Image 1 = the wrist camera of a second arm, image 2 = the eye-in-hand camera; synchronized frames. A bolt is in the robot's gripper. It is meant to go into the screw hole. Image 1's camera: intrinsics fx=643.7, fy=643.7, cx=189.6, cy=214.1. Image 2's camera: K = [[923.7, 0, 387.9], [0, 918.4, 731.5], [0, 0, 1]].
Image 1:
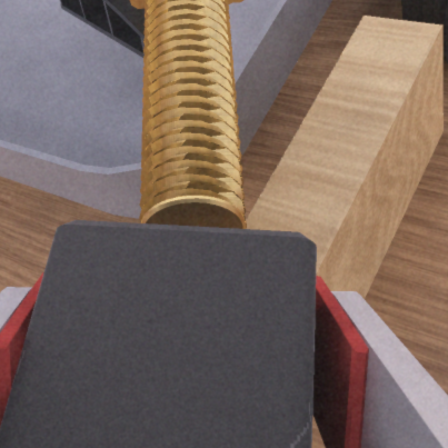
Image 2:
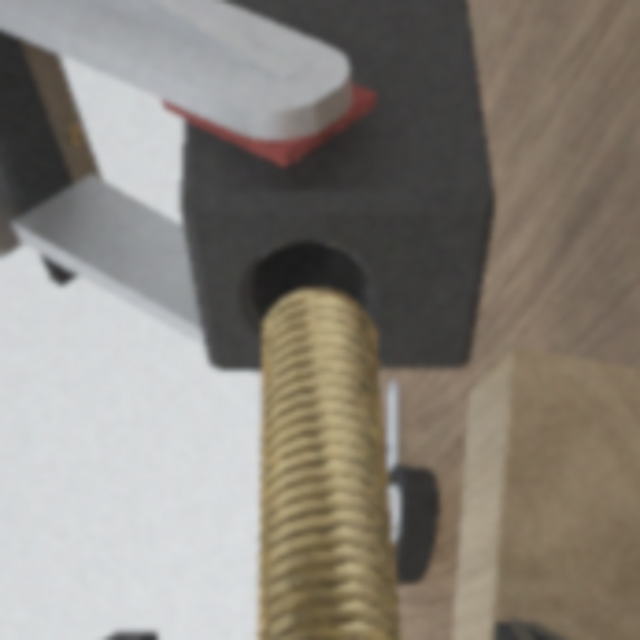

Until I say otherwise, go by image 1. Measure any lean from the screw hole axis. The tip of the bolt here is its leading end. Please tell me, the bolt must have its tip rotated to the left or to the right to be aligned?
To the left.

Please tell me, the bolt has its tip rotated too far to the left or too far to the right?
Too far to the right.
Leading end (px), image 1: (193, 230)

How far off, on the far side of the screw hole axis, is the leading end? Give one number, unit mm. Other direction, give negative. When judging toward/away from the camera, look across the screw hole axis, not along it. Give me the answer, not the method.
+1.9

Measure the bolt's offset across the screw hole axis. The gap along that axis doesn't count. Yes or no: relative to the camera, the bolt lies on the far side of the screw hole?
Yes
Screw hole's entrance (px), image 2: (309, 301)
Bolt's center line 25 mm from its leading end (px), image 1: (190, 127)
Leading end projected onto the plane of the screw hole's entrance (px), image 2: (317, 289)
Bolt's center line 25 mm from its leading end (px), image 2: (322, 436)
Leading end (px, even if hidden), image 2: (319, 338)
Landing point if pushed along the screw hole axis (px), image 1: (185, 286)

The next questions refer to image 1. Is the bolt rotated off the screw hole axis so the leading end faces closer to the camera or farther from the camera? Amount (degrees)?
1.6° closer

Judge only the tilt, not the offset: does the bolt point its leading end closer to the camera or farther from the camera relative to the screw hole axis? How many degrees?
1.6° closer
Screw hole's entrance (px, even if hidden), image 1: (198, 283)

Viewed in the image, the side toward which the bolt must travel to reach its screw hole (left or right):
Right

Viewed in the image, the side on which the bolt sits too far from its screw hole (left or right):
Left
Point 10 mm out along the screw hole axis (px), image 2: (310, 343)
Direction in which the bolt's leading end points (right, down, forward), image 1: [0.02, 0.83, -0.56]

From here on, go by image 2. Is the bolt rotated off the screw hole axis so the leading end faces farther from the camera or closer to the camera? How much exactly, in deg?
8.6° farther

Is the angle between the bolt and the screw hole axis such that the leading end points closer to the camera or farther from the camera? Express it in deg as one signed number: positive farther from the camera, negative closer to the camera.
+8.6
